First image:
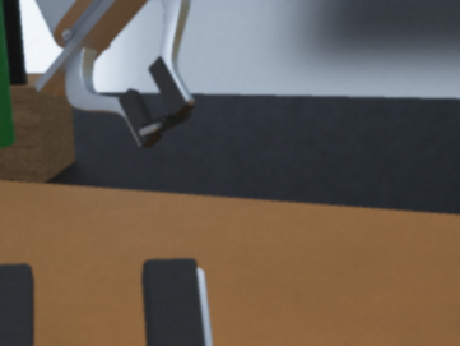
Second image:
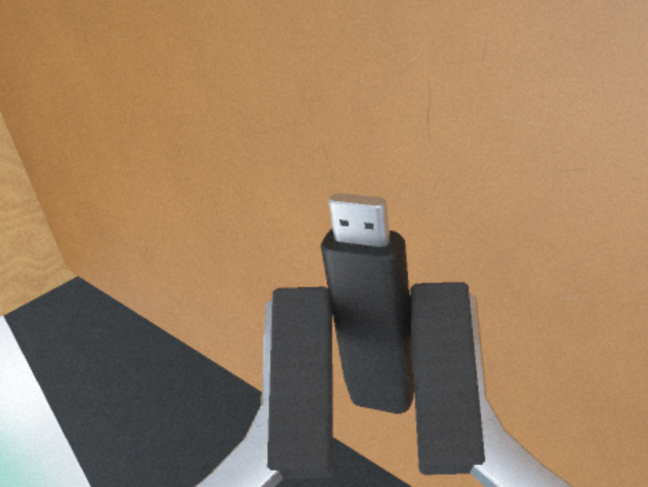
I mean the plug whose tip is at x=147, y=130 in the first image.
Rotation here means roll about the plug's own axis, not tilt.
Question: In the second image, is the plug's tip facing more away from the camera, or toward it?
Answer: Toward
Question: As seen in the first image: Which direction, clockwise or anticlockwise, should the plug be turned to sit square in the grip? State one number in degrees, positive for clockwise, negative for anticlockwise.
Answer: -20
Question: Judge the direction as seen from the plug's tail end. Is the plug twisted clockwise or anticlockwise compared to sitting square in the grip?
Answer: Anticlockwise
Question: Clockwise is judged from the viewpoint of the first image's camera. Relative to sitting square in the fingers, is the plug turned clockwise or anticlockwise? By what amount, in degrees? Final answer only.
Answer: Clockwise, 20°
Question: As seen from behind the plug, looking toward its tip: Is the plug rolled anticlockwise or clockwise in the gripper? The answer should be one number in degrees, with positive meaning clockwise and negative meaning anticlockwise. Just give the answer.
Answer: -20
